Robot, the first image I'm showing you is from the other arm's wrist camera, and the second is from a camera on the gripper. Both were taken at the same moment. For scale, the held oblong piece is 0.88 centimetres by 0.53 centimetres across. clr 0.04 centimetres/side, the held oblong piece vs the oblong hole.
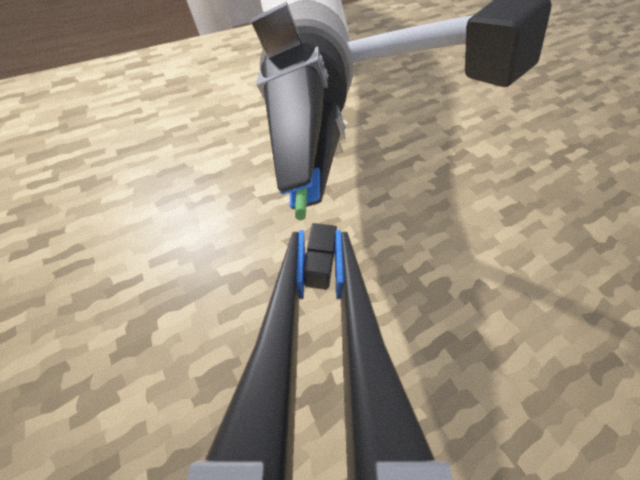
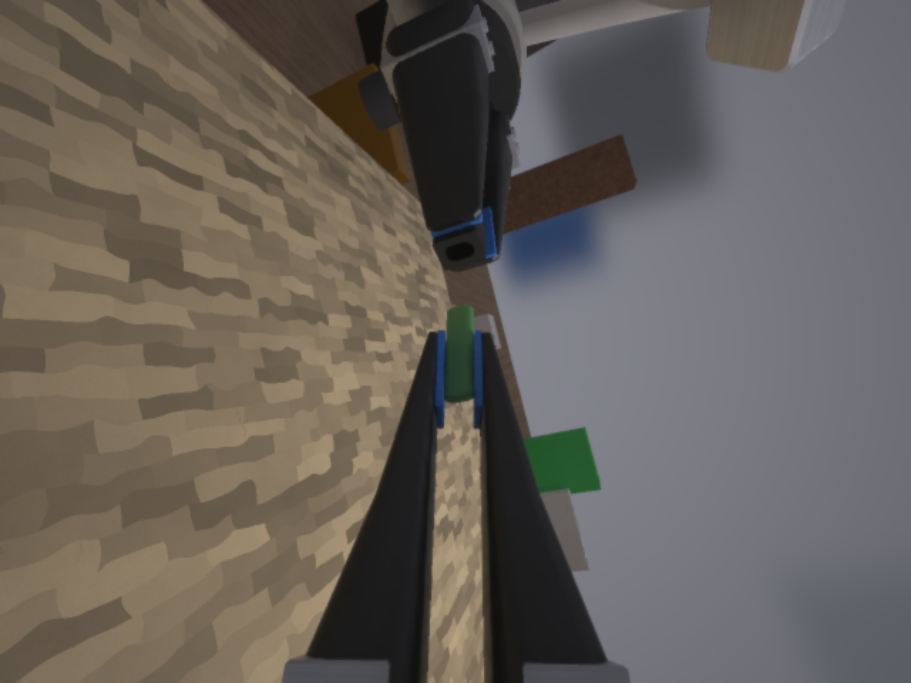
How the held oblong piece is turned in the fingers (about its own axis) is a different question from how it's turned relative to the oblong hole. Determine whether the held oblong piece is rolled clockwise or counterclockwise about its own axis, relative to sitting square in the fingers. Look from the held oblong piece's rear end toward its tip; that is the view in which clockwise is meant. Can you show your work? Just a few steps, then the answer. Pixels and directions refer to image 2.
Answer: Across its tip, its midline runs from [449, 313] to [471, 307]
Square in the fingers, that would run from [447, 310] to [472, 310]
So it's rolled about 27° counterclockwise
Final answer: counterclockwise
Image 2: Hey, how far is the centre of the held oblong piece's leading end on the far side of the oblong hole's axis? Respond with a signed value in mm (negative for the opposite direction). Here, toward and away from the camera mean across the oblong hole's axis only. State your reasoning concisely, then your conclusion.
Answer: Image 2: tip at [460, 310], oblong hole at [459, 251]
Image 1: tip at [300, 215], oblong hole at [324, 233]
Let g be the gap along the axis, d the offset away from image 2's camera, and s the offset to the right in image 2
s ≈ 0.7 mm
In image 2 it looks 18.2 mm out along the axis: 0.58 g + 0.81 d = 18.2
In image 1 it looks 6.7 mm out along the axis: 0.83 g - 0.24 d + 0.49 s = 6.7
Solving: g = 11.7 mm, d = 14.1 mm
Final answer: 14.1
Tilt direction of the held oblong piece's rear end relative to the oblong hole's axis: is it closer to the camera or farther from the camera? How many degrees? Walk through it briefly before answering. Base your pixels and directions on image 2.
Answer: Tip at [460, 310]
30 mm back along its center line: [459, 396]
If it were straight, that would be at [458, 387]
The difference has a component of 9.8 px farther from the camera
At about 2.09 px/mm, that's 9.8 / 2.09 = 4.7 mm
Its rear end leans asin(4.7 / 30) = 9° that way, so its tip points closer to the camera
Final answer: farther, 9°
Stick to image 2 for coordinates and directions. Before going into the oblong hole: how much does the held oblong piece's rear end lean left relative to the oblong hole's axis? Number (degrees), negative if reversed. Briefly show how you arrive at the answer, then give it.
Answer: Tip at [460, 310]
30 mm back along its center line: [459, 396]
If it were straight, that would be at [458, 387]
The difference has a component of 1.3 px right
At about 3.65 px/mm, that's 1.3 / 3.65 = 0.4 mm
Its rear end leans asin(0.4 / 30) = 1° that way, so its tip points left
Final answer: -1
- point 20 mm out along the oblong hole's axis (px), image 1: [330, 199]
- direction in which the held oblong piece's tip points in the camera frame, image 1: [0.00, 0.82, -0.58]
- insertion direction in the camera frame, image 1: [-0.15, 0.83, -0.53]
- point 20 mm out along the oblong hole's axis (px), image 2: [458, 294]
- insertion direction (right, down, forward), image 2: [0.03, -0.75, 0.67]
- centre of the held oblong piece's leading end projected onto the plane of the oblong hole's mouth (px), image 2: [460, 286]
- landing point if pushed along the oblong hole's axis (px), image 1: [295, 235]
